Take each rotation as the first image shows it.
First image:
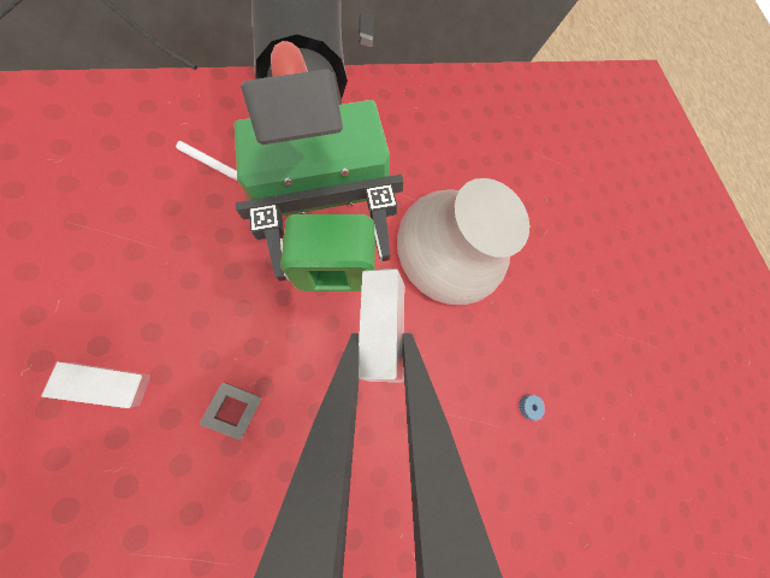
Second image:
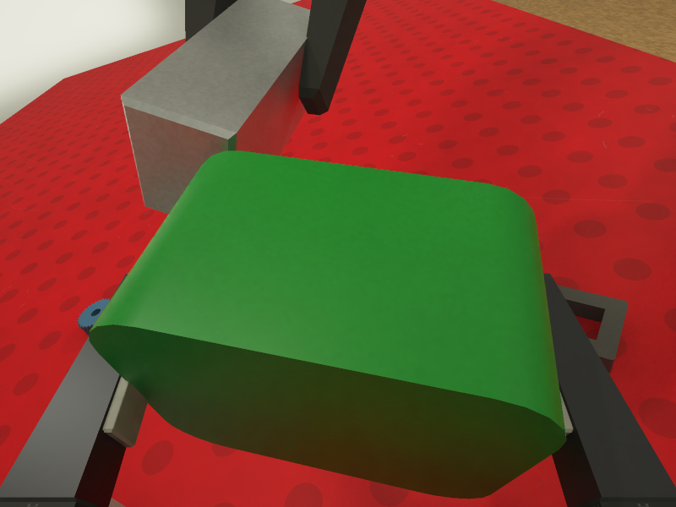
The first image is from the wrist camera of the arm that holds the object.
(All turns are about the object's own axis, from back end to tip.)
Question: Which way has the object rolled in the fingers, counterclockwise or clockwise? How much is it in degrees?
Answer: counterclockwise, 12°
